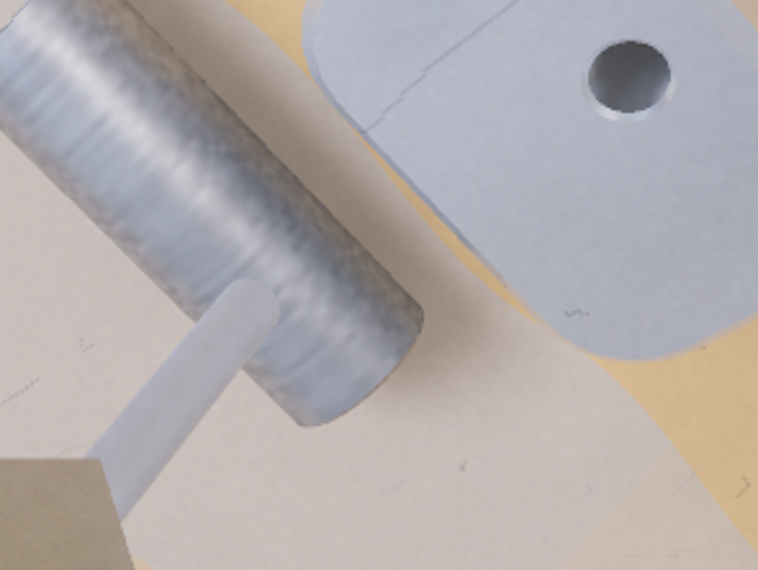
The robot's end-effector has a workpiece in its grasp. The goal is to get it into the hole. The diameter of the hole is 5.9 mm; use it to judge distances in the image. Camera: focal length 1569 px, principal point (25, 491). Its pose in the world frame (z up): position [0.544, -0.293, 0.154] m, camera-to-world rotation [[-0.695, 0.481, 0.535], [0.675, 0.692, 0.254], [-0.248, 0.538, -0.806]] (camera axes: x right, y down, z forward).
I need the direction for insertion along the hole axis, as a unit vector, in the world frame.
[-0.23, -0.02, -0.97]
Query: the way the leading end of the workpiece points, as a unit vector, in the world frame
[-0.21, 0.12, -0.97]
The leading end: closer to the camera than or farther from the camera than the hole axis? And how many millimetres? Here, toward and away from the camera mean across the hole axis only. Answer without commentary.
farther, 13.3 mm
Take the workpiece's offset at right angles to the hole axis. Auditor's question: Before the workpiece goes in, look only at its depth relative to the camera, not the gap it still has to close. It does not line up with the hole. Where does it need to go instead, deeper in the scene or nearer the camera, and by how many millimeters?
Nearer the camera, 13.3 mm
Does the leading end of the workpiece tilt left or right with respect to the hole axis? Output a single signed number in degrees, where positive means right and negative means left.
6
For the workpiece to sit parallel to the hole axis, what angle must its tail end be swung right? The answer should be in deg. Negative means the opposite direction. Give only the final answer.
6
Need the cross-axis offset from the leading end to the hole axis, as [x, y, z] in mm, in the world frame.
[-21.1, 8.6, 4.9]
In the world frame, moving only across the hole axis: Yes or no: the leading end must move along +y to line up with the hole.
yes
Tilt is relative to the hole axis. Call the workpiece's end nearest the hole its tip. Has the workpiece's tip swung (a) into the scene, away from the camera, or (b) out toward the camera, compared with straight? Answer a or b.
a
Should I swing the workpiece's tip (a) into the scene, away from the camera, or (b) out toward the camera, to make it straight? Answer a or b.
b
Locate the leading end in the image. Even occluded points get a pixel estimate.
(250, 306)
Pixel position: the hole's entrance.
(628, 80)
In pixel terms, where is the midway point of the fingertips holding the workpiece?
(29, 556)
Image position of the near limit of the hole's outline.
(644, 46)
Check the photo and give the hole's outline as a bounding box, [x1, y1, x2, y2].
[587, 44, 669, 115]
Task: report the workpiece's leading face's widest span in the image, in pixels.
61 px
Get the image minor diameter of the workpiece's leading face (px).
50 px
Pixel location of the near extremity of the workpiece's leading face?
(259, 281)
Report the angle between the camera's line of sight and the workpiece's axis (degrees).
35°
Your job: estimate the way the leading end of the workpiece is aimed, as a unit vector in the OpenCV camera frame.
[0.47, -0.54, 0.70]
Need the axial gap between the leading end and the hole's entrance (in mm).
24.6 mm
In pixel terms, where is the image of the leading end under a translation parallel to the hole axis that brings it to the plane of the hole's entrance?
(338, 139)
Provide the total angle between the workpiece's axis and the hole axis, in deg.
8°
